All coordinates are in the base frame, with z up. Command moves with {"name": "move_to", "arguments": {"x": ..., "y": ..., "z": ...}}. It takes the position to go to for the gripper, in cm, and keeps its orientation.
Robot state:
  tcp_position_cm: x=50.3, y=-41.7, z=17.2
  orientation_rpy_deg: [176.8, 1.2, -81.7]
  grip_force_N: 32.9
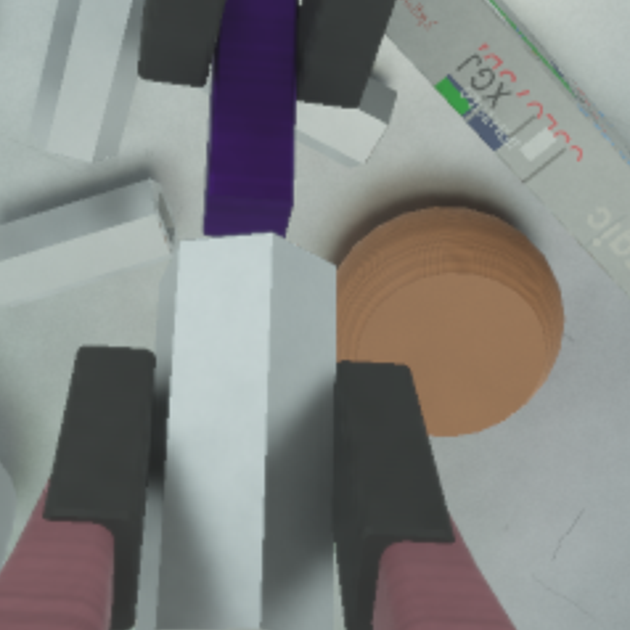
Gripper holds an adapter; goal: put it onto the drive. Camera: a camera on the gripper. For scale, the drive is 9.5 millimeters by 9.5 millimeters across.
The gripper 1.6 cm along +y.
{"name": "move_to", "arguments": {"x": 50.3, "y": -40.1, "z": 17.2}}
